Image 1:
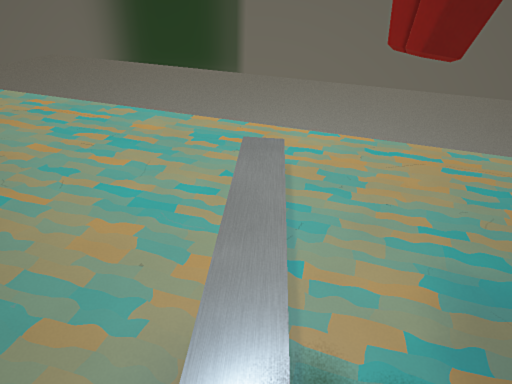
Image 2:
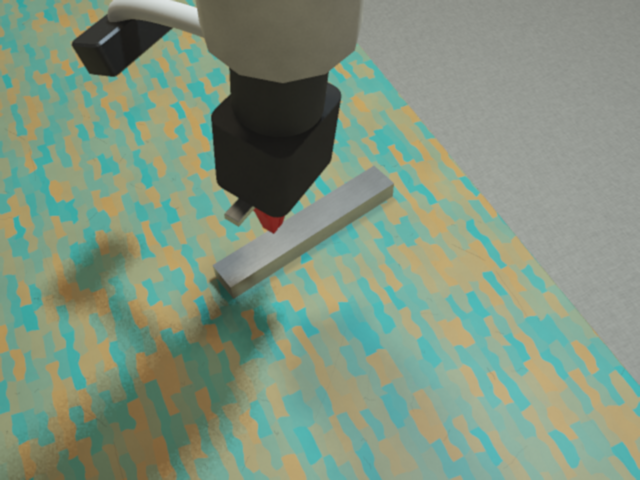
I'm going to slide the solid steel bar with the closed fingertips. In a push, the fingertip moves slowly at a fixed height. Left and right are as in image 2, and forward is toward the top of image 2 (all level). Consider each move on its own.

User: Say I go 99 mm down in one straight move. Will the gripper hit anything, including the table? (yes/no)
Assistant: yes

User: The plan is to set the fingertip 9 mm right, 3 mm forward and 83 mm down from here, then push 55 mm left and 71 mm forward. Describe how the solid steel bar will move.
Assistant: It slides, and turns clockwise by about 40° (seen from above).

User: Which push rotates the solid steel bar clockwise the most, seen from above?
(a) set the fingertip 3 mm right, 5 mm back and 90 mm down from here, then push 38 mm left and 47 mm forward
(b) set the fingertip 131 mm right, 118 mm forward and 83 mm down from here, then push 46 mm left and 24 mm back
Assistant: (a)

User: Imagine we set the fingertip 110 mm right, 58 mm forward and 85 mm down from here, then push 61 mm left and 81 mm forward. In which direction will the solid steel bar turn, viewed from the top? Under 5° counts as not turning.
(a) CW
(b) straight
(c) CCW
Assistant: c

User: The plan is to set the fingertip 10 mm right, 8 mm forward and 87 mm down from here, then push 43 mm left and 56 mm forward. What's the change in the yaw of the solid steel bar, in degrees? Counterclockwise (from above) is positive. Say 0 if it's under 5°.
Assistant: -33

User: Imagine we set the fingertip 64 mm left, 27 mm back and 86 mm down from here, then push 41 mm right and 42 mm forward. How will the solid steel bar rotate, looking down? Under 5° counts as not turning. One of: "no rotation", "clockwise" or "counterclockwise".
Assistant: no rotation

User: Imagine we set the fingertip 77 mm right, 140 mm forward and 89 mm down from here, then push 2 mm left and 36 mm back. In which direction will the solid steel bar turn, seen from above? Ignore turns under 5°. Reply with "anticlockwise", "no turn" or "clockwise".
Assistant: clockwise

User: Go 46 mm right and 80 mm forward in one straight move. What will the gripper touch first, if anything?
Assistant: Nothing

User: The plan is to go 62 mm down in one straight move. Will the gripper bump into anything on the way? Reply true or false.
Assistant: false

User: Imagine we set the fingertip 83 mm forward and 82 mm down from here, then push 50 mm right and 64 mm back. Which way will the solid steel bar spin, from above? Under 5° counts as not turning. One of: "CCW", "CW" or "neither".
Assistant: CCW

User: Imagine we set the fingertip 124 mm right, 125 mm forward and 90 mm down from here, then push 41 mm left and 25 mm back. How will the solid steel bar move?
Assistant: It slides along with almost no turn.
